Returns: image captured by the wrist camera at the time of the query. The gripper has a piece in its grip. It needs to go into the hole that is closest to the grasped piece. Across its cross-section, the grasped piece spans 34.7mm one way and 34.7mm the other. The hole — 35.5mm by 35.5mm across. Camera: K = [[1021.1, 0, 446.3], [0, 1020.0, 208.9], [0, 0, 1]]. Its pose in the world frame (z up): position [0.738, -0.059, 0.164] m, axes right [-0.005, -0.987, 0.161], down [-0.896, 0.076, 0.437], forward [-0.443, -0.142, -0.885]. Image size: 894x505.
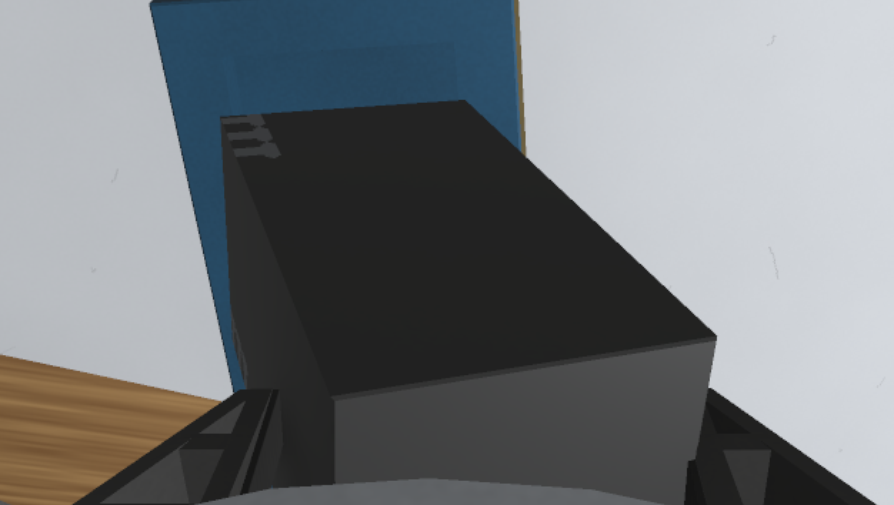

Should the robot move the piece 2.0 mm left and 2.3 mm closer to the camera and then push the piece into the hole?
Not yet. Tilt the piece's back end 19 degrees left and 8 degrees farther from the camera, pivoting on its leading end. Turn it 7 degrees counterclockwise, as seen from its back end. Then make that move, and guide it straight in.
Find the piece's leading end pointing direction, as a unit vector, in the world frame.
[-0.01, 0.16, -0.99]
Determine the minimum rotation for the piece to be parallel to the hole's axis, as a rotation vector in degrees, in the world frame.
[-21, -2, 0]
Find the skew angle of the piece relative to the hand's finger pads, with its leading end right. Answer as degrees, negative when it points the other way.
-21
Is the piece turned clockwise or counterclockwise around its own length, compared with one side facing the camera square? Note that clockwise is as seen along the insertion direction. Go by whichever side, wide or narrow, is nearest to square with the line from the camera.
Clockwise
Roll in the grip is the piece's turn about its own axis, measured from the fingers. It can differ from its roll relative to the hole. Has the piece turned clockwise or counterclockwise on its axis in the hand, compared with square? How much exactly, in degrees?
Clockwise, 5 degrees
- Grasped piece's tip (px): [346, 220]
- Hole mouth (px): [351, 156]
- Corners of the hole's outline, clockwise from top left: [221, 56], [453, 41], [470, 247], [259, 258]
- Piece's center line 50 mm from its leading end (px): [459, 419]
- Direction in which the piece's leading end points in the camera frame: [-0.32, -0.41, 0.86]
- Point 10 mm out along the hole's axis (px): [342, 183]
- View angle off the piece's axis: 28 degrees
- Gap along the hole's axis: 16.4 mm
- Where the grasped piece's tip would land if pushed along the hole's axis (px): [359, 172]
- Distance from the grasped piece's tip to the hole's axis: 3.1 mm
